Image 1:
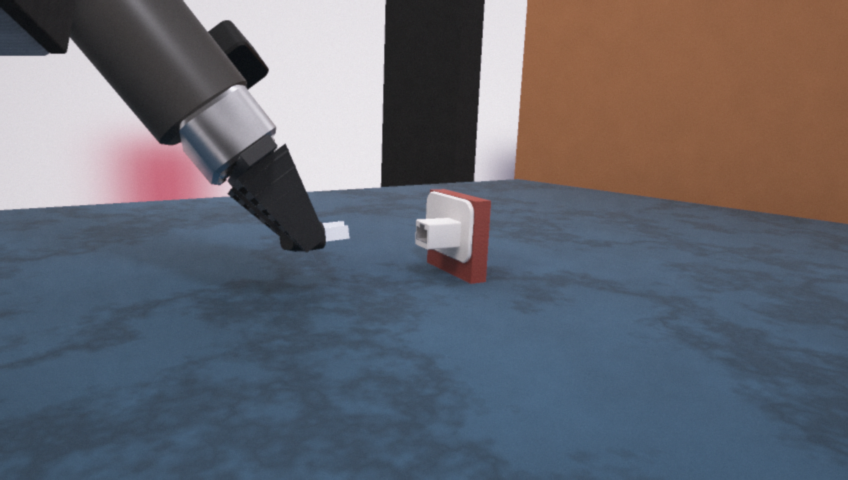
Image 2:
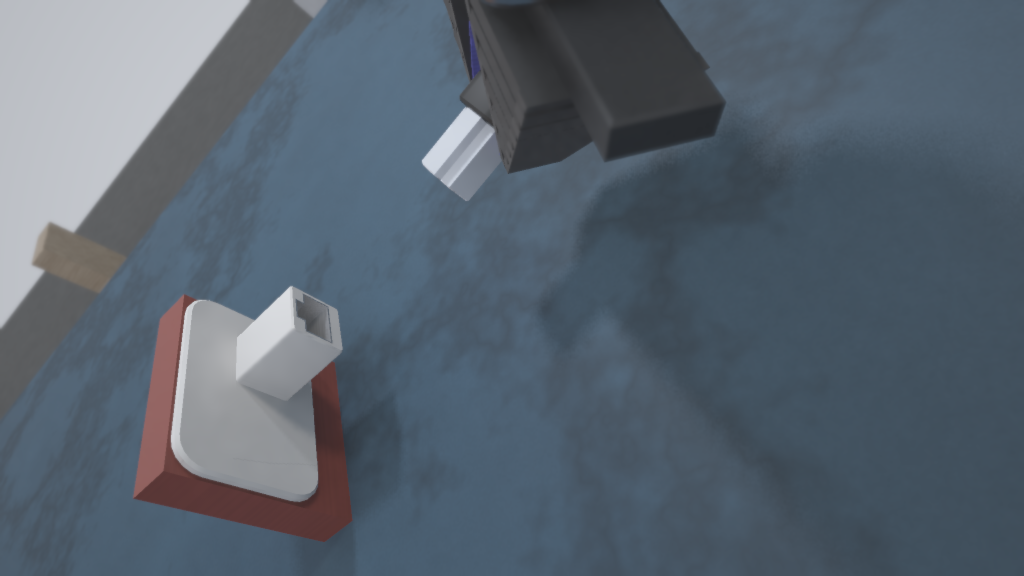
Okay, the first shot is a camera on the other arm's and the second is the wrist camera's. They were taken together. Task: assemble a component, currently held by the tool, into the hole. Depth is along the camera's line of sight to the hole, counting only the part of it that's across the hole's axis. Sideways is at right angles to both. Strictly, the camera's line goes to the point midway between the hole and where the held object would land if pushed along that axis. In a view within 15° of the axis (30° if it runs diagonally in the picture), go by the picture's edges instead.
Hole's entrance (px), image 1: (421,234)
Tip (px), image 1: (342,232)
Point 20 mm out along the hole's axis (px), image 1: (388,236)
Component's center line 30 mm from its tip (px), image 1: (290,238)
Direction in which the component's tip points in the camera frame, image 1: [0.73, -0.11, 0.67]
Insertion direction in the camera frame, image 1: [0.88, -0.06, 0.48]
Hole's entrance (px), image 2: (317,318)
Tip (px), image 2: (444,181)
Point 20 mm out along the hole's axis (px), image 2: (374,265)
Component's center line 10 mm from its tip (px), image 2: (474,144)
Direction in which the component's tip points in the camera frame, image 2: [-0.65, 0.75, 0.11]
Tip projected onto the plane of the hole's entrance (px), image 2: (303,313)
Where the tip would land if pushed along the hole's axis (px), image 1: (421,227)
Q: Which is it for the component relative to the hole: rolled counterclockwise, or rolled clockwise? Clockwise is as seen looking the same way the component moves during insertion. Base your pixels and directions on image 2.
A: Counterclockwise
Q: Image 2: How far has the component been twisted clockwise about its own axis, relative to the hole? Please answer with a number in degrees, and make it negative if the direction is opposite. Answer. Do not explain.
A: -12
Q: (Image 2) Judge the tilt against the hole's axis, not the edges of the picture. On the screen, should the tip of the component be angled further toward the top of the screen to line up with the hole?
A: Yes
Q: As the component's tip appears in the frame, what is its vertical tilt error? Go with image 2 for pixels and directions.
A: Tip tilted down
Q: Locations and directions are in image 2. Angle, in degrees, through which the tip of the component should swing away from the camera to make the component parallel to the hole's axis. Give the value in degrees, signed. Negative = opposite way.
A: 12
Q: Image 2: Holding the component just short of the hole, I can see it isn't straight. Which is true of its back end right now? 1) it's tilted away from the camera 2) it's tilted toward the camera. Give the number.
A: 1
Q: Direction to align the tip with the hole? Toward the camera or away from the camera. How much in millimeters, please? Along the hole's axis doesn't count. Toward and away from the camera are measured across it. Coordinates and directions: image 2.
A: Away, 2.7 mm
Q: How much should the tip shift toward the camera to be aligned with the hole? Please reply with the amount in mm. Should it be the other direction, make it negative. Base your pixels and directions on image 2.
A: -2.7
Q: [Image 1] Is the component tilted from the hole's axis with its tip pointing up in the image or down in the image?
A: Up
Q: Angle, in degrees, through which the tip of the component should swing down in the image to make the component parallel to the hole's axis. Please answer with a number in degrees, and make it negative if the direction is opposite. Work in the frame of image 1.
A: 3
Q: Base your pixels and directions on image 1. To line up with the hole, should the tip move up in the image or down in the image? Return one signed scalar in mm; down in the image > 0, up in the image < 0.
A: 4.0
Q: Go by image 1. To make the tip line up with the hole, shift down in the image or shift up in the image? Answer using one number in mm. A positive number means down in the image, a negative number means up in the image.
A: 4.0
